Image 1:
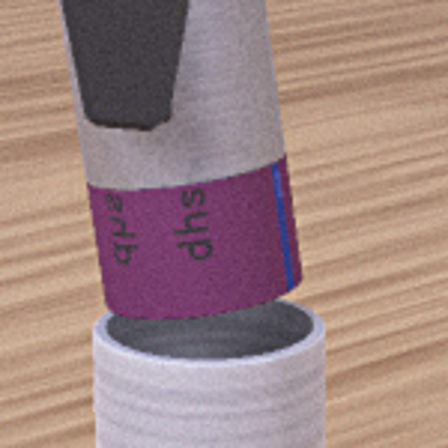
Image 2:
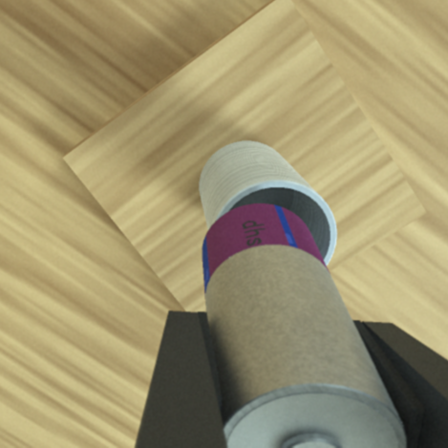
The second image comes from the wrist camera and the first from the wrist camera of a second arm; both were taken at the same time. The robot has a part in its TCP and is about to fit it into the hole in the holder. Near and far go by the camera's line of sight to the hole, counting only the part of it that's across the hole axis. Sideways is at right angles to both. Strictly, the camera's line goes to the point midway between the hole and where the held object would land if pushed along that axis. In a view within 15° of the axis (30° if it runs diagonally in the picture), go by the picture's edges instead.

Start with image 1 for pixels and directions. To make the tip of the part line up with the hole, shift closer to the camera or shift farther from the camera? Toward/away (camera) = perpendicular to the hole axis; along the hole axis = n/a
Closer
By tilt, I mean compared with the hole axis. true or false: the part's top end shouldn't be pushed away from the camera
true
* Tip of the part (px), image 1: (204, 292)
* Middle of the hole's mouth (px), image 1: (209, 324)
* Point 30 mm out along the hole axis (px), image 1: (207, 96)
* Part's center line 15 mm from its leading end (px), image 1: (188, 181)
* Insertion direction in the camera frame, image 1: [0.01, 0.96, 0.29]
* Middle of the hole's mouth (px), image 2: (274, 239)
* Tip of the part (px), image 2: (256, 251)
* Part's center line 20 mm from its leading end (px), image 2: (271, 308)
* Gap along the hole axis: 2.8 mm
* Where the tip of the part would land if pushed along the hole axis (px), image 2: (254, 246)
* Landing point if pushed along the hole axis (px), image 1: (204, 312)
